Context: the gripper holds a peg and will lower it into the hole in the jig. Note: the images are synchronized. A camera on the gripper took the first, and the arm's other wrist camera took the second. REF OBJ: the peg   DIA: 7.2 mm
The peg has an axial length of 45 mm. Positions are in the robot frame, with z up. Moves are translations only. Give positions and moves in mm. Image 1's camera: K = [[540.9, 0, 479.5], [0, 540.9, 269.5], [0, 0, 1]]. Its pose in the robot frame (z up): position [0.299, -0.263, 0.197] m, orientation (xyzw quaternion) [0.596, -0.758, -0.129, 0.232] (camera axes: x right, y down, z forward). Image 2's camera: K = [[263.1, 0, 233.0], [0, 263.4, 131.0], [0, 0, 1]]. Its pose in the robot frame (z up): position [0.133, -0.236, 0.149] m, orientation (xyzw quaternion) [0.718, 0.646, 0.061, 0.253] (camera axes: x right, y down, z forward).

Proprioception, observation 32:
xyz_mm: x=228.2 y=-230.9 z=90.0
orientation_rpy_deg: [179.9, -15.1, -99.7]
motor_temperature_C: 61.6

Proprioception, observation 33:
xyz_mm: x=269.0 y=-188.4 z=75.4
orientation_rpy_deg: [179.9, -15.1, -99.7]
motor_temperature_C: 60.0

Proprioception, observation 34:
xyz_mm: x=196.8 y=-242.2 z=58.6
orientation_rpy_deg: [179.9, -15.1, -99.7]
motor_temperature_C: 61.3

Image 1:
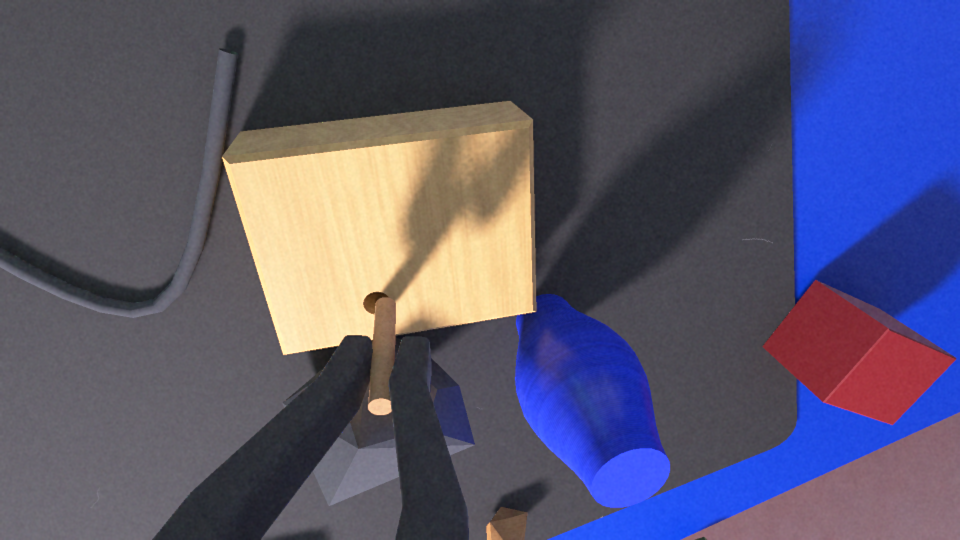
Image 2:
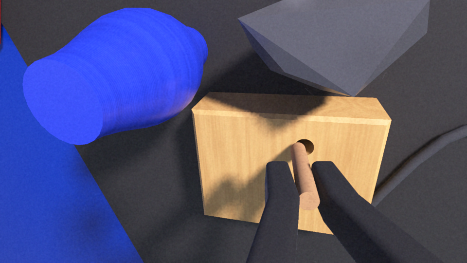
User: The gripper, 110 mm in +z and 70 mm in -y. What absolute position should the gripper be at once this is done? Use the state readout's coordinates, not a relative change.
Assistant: x=196.8 y=-312.2 z=168.6
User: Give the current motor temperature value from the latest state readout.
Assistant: 61.3 C
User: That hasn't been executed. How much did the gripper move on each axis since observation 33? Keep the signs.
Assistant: x=-72.2 y=-53.8 z=-16.8
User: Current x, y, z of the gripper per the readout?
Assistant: x=196.8 y=-242.2 z=58.6
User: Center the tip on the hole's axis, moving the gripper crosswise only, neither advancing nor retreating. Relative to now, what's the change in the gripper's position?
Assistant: x=0.3 y=3.0 z=0.0
